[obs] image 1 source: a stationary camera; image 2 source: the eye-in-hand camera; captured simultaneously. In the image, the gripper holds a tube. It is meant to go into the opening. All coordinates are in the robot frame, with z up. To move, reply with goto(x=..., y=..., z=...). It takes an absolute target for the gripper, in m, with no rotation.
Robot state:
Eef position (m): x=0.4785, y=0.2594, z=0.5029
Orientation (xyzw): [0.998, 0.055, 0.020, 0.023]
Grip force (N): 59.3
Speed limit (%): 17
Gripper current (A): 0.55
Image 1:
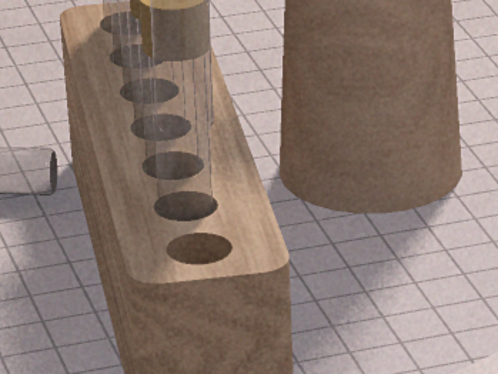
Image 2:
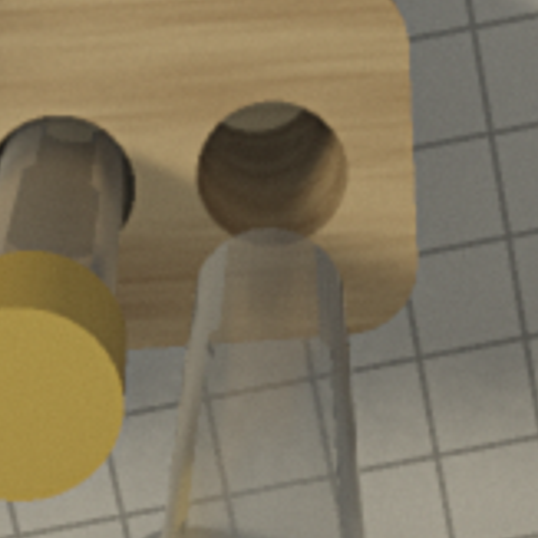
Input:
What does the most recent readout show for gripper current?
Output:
0.55 A

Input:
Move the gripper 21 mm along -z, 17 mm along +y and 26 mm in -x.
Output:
goto(x=0.4525, y=0.2764, z=0.4819)
